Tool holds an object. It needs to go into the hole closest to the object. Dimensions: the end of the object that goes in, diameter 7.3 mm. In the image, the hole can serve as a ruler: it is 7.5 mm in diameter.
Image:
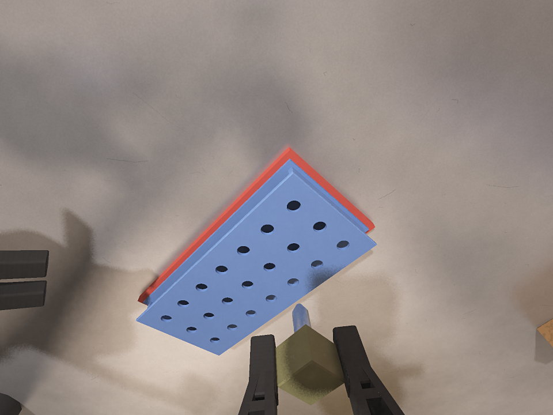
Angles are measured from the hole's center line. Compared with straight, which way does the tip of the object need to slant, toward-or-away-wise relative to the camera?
Toward the camera
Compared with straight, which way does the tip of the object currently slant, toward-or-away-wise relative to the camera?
Away from the camera
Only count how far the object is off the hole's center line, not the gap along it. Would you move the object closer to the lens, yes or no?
No
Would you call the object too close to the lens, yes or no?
Yes
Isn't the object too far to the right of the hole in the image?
No
